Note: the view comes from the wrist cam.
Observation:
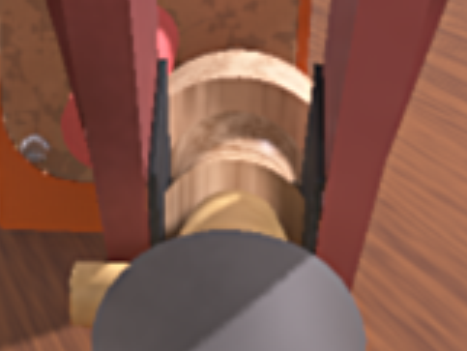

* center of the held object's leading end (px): (236, 147)
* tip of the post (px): (107, 127)
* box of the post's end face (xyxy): [61, 82, 154, 171]
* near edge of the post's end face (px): (116, 83)
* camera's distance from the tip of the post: 13.2 cm
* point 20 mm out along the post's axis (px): (83, 191)
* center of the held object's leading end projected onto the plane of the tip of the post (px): (237, 138)
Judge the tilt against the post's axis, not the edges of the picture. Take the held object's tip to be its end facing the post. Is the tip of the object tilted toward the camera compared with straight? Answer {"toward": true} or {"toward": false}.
{"toward": true}
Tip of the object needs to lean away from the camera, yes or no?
Yes
